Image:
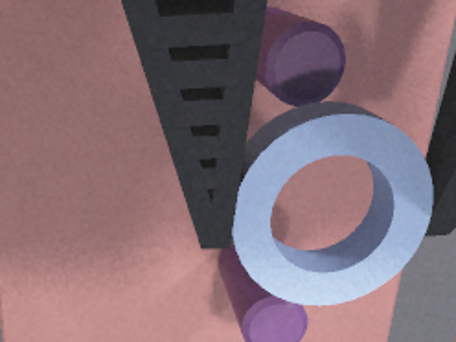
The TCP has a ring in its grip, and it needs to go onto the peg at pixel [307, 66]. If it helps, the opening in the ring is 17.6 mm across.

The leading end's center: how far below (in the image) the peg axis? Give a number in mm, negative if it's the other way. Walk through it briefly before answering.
Leading end at (315, 196), peg at (307, 66)
Gap along the axis ≈ 4.7 mm
Pushed straight on, it lands at (307, 187)
Its miss has a component of 121.8 px toward the bottom of the picture
Scale that way ≈ 6.69 px/mm
Offset = 121.8 / 6.69 = 18.2 mm
Answer: 18.2
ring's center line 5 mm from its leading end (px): (324, 207)
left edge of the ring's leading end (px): (223, 197)
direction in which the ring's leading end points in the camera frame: [-0.03, -0.48, 0.88]
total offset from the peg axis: 18.4 mm
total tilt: 0°
